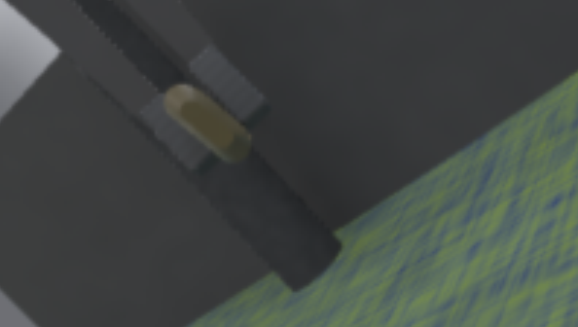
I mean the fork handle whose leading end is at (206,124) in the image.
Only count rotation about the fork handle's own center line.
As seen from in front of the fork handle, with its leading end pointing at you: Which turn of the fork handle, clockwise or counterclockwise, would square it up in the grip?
clockwise
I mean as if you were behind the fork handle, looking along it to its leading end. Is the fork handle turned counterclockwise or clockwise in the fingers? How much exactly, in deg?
7° clockwise
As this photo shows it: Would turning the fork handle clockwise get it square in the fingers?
yes
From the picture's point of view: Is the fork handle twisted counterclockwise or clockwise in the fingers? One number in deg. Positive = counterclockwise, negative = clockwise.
+7
